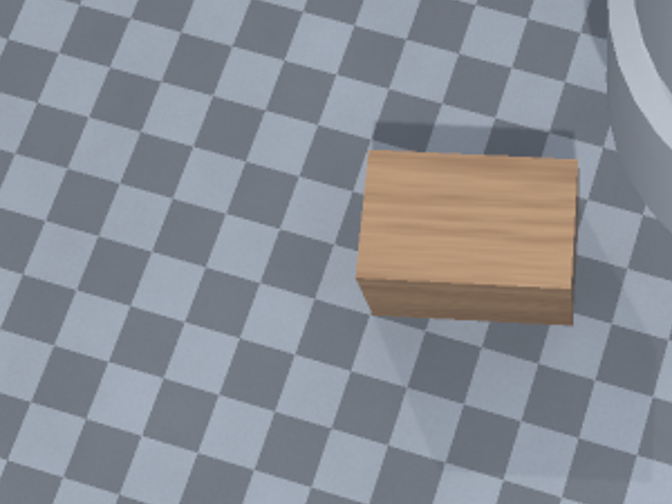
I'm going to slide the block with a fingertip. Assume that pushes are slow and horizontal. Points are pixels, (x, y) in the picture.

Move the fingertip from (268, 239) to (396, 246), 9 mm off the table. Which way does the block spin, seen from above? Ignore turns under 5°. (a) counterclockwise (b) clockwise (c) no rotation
c
